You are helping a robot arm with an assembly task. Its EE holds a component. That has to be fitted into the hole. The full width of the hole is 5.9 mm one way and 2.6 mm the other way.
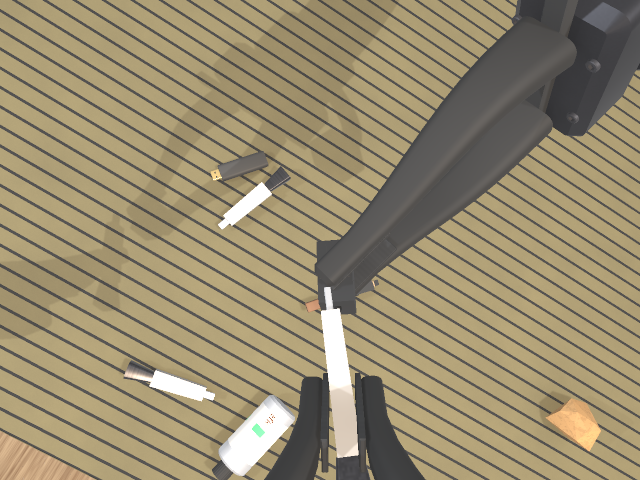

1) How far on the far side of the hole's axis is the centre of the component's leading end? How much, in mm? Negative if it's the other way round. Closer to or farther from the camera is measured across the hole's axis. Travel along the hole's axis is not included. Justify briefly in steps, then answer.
Tip at (327, 289), hole at (338, 308)
Gap along the axis ≈ 2.2 mm
Pushed straight in, it lands at (327, 282)
Its miss has a component of 26.0 px towards the camera
Scale that way ≈ 0.96 px/mm
Offset = 26.0 / 0.96 = 27.1 mm
=> -27.1
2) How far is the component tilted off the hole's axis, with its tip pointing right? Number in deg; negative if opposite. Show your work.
Tip at (327, 289)
50 mm back along its center line: (350, 459)
If it were straight, that would be at (334, 460)
The difference has a component of 15.9 px right
At about 3.59 px/mm, that's 15.9 / 3.59 = 4.4 mm
Its tail end leans asin(4.4 / 50) = 5° that way, so its tip points left
=> -5
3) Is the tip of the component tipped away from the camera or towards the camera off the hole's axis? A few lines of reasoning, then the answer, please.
If it were straight, the component would be seen about 70° from end-on
It's seen about 74° from end-on
Its tail end leans 74 - 70 = 4° away from the camera, so its tip points towards the camera
=> towards
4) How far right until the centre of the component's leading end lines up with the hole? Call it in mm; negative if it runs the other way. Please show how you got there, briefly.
Tip at (327, 289), hole at (338, 308)
Gap along the axis ≈ 2.2 mm
Pushed straight in, it lands at (327, 282)
Its miss has a component of 9.9 px left
Scale that way ≈ 2.93 px/mm
Offset = 9.9 / 2.93 = 3.4 mm
=> 3.4
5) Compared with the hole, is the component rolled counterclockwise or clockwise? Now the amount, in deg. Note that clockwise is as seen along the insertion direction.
Unclear from this view: somewhere between 12° clockwise and 16° counterclockwise. I'd look again from closer, or from another side.
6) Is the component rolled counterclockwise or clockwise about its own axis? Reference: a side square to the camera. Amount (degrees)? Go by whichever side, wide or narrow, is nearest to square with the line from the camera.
Can't tell exactly from this view: somewhere between 14° clockwise and 14° counterclockwise. A closer look or another angle would help.
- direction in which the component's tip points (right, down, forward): [-0.12, -0.92, 0.36]
